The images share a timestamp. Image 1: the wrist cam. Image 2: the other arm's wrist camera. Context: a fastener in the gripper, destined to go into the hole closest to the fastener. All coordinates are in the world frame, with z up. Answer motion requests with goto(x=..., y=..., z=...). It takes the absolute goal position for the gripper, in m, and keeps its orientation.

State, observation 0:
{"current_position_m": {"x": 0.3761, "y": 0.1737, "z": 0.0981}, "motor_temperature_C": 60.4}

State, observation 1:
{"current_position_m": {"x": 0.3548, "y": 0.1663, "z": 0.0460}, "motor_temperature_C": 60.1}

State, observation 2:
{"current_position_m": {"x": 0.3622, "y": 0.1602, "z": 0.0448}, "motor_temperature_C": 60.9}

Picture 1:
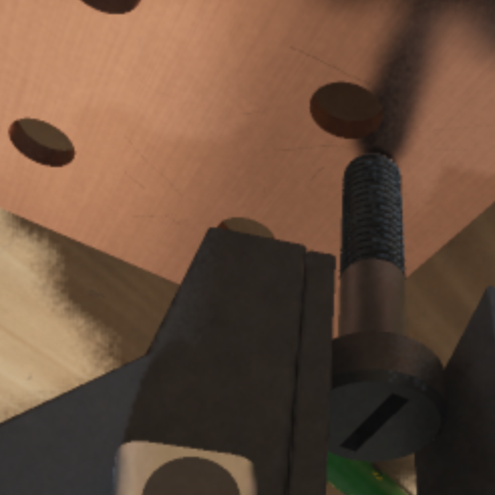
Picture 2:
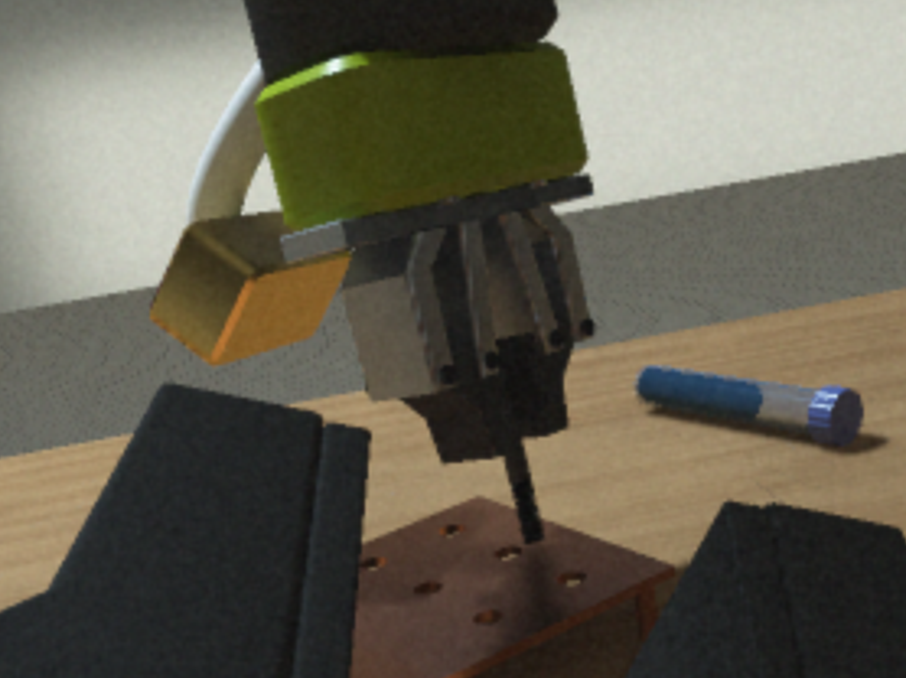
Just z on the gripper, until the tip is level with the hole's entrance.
goto(x=0.3622, y=0.1602, z=0.0426)
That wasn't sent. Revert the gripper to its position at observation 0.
goto(x=0.3761, y=0.1737, z=0.0981)
